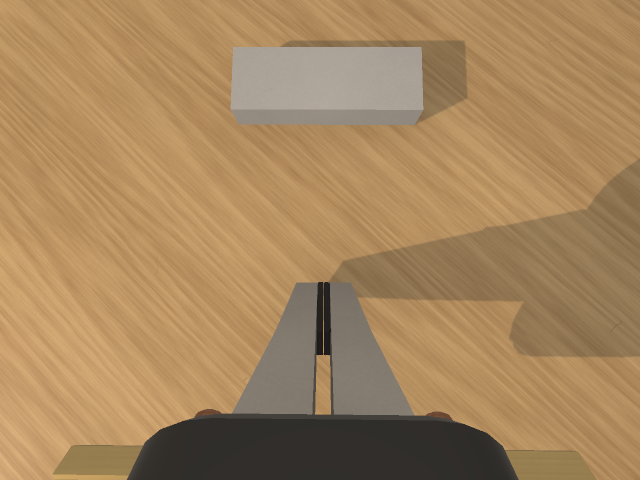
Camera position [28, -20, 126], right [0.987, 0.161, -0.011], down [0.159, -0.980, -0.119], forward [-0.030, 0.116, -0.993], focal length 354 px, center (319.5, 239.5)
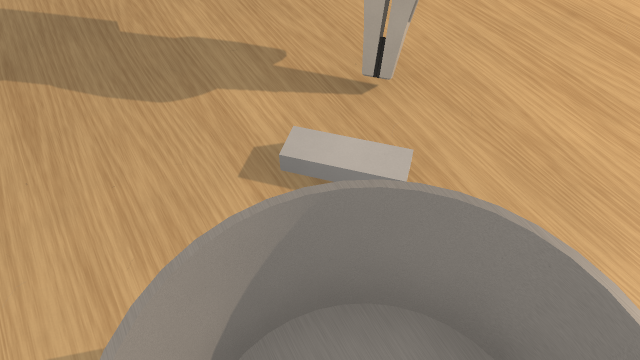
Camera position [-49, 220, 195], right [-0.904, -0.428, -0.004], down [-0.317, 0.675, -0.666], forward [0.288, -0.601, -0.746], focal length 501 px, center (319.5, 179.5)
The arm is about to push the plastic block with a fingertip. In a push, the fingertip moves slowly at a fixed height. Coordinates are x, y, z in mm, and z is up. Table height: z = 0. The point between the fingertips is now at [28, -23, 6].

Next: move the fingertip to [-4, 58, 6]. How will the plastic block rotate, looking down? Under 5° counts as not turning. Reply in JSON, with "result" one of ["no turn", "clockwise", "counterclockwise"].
{"result": "clockwise"}
